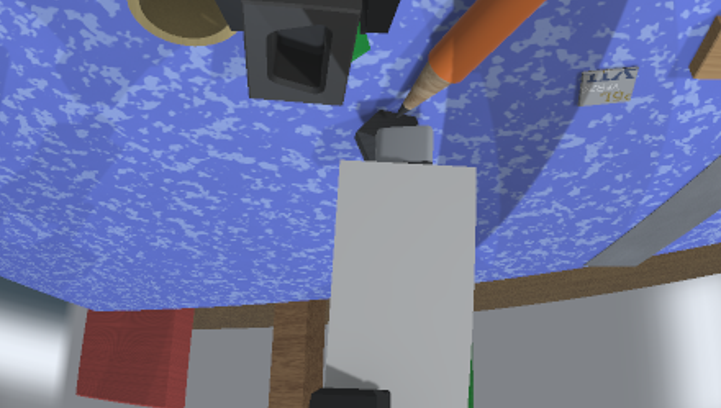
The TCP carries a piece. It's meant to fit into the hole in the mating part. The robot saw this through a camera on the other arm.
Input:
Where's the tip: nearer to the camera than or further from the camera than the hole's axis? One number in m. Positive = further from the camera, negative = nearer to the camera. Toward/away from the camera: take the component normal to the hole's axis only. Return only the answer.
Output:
0.002

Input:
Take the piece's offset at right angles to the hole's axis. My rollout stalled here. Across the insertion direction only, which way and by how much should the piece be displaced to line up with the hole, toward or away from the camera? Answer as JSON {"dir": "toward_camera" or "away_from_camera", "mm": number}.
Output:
{"dir": "toward_camera", "mm": 2}

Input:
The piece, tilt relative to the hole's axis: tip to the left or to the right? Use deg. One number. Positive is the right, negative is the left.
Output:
1

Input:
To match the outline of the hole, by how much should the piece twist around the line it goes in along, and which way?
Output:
Clockwise, 8°.

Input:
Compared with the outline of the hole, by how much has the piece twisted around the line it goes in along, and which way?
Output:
Anticlockwise, 8°.

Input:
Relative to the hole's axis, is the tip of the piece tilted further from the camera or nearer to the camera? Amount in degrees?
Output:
10° nearer

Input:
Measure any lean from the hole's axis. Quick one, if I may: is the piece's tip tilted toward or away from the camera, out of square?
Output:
Toward

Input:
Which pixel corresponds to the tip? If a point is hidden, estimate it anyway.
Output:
(401,142)

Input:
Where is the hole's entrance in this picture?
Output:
(297,60)

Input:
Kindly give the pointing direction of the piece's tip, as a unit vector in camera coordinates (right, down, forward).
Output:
[0.06, -0.97, 0.24]

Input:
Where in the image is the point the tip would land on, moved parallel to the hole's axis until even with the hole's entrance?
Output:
(401,73)

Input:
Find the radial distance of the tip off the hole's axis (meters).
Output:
0.017
